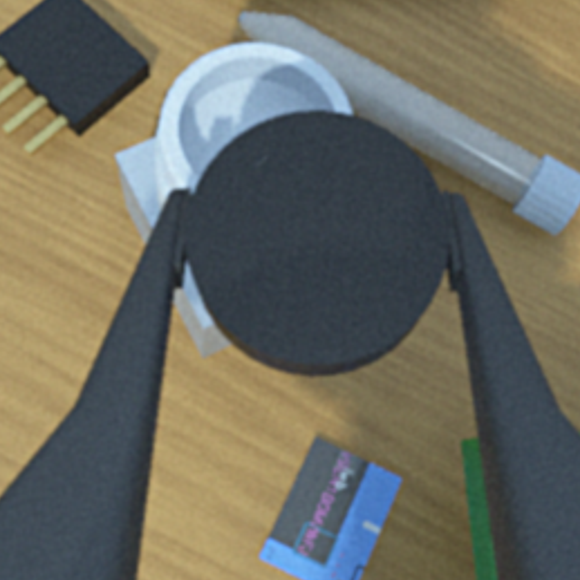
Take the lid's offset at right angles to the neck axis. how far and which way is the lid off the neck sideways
15.5 mm right
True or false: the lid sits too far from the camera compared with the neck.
False
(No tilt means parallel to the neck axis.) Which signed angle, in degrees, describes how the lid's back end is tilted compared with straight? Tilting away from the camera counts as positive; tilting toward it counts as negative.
-2°
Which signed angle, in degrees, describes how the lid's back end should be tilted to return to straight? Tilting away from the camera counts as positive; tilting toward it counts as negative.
+2°
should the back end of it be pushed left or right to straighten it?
right
